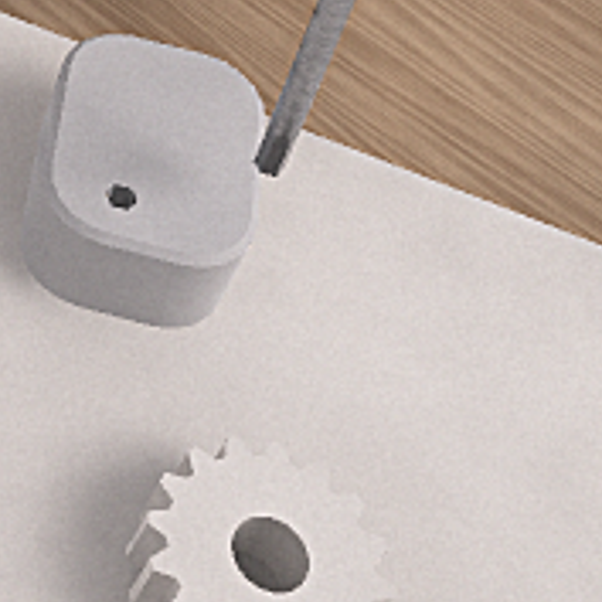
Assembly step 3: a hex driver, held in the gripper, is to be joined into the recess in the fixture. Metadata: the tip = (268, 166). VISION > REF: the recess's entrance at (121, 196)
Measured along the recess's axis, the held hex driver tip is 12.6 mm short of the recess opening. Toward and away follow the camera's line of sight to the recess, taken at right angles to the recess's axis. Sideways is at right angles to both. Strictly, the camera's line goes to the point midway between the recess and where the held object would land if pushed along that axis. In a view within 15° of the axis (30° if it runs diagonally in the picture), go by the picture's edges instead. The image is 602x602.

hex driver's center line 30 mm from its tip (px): (318, 45)
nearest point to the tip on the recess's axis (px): (138, 154)
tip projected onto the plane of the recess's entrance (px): (247, 207)
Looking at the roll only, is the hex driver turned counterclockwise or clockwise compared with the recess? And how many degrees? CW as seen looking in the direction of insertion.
Hard to tell from this view: probably between 18° clockwise and 17° counterclockwise. A closer look or another angle would help.
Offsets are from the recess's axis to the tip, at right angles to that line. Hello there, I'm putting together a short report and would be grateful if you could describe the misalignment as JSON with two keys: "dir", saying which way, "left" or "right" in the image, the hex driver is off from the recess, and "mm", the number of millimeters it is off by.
{"dir": "right", "mm": 19.8}
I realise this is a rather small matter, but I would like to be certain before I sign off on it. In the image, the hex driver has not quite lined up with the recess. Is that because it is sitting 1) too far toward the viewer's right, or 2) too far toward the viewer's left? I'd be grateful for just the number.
1
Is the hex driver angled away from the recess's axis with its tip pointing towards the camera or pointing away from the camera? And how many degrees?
towards, 3°
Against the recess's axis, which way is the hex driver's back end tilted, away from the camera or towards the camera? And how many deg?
away, 3°
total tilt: 4°
